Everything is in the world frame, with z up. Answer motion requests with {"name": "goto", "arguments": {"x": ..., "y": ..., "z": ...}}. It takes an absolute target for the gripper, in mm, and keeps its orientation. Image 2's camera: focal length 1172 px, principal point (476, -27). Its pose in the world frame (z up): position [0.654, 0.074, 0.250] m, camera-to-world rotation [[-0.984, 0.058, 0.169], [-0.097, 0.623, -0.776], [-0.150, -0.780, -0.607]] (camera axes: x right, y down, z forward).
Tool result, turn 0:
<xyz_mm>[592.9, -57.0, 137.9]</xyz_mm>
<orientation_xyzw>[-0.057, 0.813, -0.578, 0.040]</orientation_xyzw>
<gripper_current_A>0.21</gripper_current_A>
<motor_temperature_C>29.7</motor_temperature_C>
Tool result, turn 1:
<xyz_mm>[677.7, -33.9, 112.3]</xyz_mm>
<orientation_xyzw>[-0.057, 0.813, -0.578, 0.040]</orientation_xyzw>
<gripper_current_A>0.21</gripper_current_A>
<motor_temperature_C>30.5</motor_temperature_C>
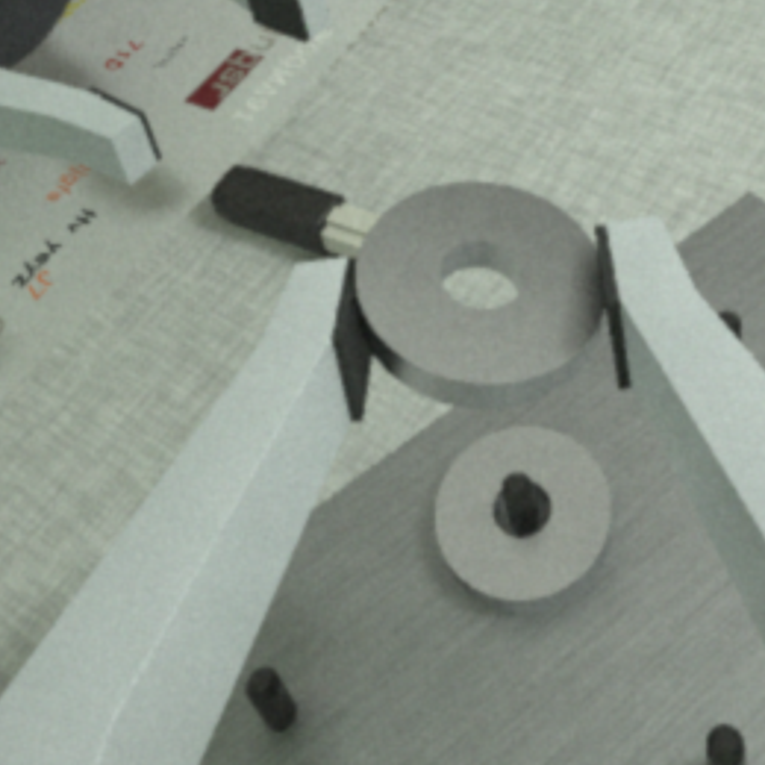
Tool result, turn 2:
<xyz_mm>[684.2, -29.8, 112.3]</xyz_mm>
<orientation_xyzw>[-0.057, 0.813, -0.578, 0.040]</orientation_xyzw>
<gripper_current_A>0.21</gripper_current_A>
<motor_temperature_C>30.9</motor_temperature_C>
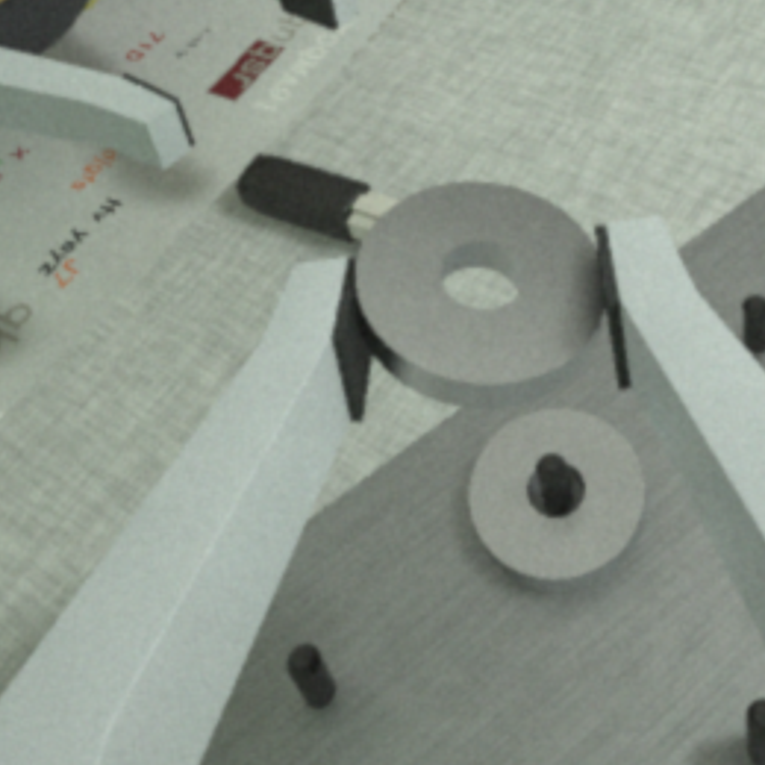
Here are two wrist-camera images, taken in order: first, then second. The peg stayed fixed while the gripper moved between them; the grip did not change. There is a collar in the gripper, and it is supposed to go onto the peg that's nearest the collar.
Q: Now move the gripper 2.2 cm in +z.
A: {"name": "goto", "arguments": {"x": 684.2, "y": -29.8, "z": 134.3}}

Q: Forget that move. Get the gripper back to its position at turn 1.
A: {"name": "goto", "arguments": {"x": 677.7, "y": -33.9, "z": 112.3}}
